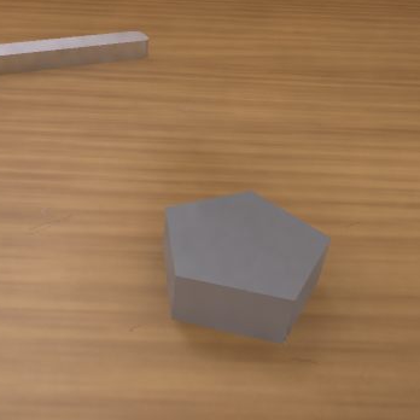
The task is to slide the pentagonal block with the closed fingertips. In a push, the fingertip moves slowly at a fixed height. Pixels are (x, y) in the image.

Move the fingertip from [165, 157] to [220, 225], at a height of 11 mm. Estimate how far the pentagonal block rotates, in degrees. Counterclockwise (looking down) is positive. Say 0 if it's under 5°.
0
